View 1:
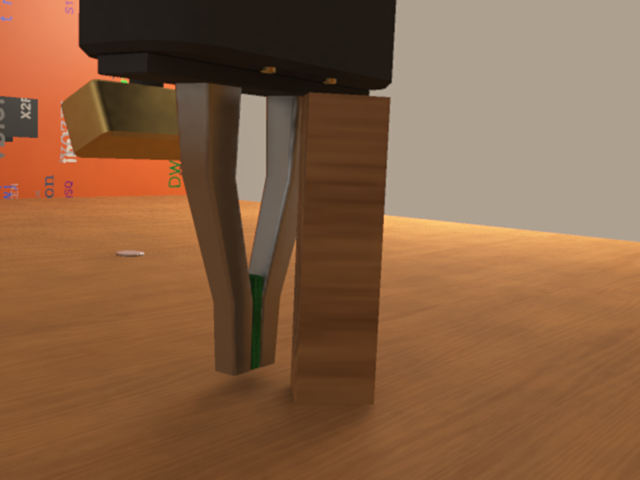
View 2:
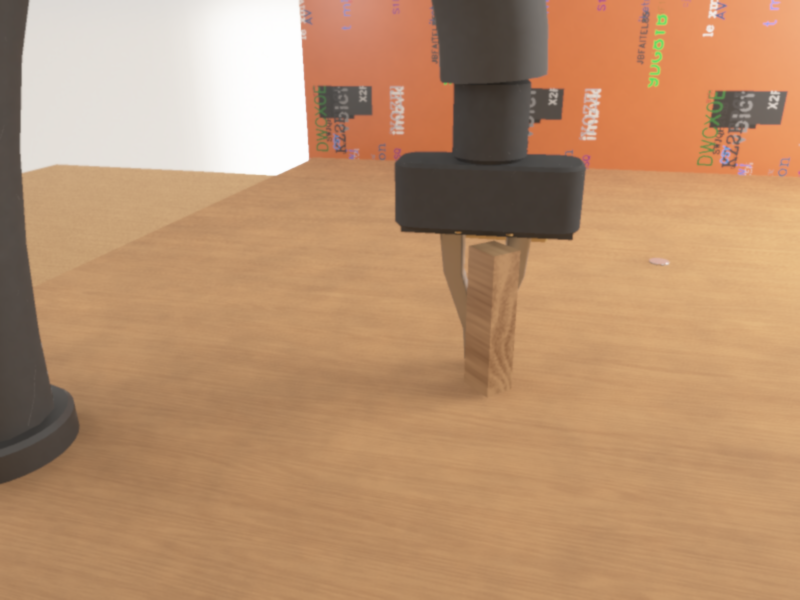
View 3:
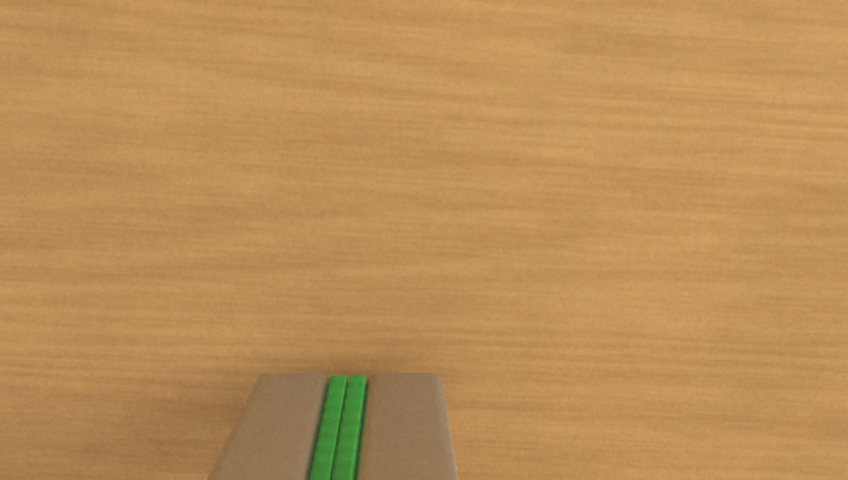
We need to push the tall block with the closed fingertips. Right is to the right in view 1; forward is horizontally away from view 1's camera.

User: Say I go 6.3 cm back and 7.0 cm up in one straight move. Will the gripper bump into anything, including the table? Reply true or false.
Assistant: true
